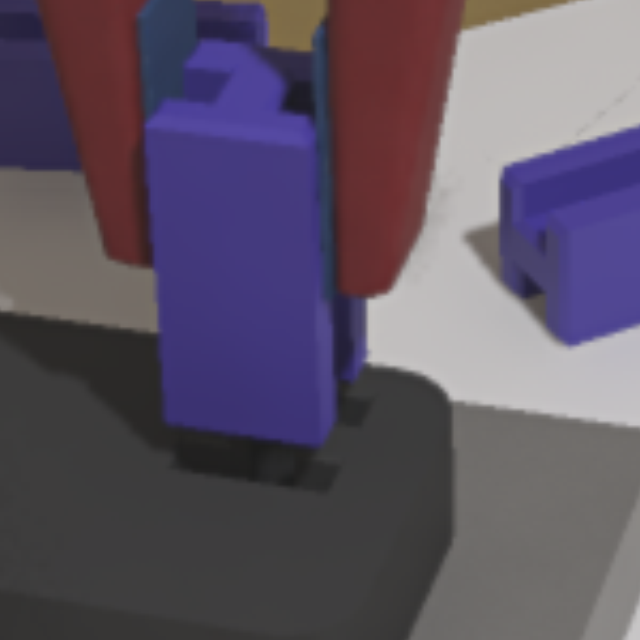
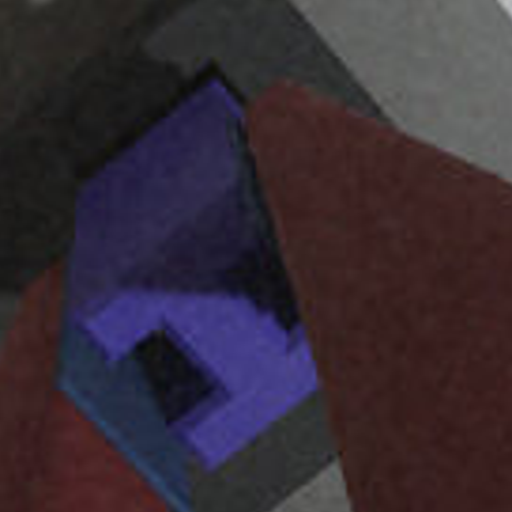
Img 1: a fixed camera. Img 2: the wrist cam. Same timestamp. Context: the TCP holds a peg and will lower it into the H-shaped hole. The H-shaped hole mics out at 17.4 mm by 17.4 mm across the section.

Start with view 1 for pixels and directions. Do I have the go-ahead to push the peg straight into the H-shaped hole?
Yes. It's lined up and straight, so slide it straight in.

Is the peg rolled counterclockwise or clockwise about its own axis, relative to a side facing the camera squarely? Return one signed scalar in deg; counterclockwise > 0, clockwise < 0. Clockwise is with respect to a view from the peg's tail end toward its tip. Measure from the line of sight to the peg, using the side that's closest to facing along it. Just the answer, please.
-19.4

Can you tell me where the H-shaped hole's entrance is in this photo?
(270, 431)

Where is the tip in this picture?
(268, 396)

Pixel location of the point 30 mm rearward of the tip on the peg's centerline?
(255, 155)

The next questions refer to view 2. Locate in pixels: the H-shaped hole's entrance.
(199, 181)

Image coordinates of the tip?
(202, 195)

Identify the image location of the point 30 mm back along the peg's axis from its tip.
(217, 299)

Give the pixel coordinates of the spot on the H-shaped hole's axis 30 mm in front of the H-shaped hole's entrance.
(214, 279)

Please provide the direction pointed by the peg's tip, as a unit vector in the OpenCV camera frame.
[0.02, -0.19, 0.98]

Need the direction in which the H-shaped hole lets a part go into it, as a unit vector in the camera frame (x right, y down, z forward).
[0.02, -0.19, 0.98]

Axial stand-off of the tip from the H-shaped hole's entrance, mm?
4.6 mm

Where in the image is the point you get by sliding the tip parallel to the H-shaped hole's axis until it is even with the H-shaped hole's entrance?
(200, 183)

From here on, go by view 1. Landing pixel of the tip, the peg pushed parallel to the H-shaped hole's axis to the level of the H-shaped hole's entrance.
(270, 431)
